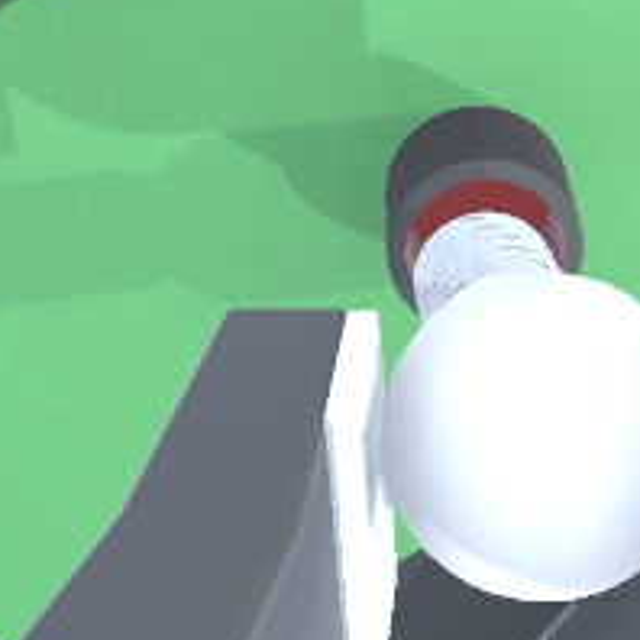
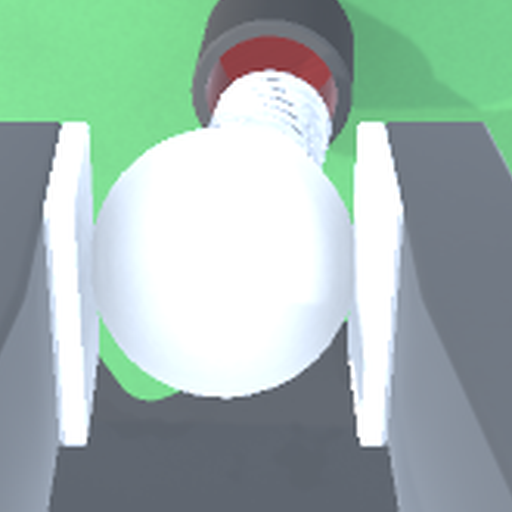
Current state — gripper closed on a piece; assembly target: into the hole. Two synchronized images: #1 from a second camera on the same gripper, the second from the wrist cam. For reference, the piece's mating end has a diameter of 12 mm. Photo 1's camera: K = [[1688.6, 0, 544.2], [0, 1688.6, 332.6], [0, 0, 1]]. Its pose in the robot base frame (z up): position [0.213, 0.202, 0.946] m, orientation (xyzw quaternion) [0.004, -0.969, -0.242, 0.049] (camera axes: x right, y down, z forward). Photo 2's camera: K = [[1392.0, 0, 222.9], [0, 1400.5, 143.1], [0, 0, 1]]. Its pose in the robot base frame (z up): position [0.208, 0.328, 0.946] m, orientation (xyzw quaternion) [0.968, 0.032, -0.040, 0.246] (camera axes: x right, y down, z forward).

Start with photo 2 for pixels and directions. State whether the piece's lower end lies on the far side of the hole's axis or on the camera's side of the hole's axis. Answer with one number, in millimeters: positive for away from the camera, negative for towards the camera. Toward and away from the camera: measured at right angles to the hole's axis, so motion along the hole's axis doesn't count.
0.3
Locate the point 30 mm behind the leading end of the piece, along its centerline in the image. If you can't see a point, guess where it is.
(213, 288)
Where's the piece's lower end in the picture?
(274, 121)
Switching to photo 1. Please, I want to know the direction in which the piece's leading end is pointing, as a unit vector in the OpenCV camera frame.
[-0.20, -0.46, 0.87]
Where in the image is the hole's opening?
(486, 253)
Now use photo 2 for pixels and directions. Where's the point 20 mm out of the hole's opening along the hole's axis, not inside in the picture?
(257, 194)
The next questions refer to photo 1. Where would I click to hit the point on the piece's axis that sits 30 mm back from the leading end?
(556, 467)
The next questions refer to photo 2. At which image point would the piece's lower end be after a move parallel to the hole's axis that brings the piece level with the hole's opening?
(277, 99)
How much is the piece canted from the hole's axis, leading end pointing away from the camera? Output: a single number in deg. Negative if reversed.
-1
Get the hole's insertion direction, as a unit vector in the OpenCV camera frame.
[0.09, -0.47, 0.88]
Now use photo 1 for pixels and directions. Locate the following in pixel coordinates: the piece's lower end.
(482, 274)
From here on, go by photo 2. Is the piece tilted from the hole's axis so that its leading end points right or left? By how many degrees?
Right, 6 deg
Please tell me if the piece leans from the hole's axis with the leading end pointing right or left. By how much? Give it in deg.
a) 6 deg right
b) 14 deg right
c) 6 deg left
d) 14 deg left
a
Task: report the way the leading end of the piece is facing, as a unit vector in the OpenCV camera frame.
[0.20, -0.47, 0.86]
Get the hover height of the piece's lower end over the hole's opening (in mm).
4.9 mm
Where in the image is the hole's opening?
(271, 96)
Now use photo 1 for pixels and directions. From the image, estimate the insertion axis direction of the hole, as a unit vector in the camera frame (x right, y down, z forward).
[-0.09, -0.47, 0.88]
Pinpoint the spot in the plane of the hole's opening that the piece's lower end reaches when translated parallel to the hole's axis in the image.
(478, 249)
